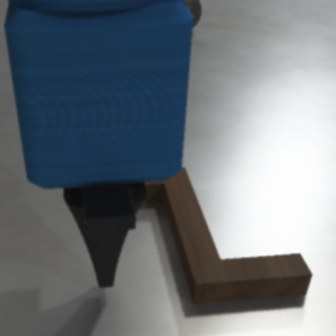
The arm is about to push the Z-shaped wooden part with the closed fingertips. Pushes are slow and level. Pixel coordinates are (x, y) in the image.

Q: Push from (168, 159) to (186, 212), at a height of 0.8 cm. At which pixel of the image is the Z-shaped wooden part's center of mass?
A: (188, 227)

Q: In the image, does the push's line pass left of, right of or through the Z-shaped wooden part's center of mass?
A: Through it

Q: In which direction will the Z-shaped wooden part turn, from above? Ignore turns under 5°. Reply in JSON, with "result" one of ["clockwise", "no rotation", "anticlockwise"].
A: {"result": "no rotation"}
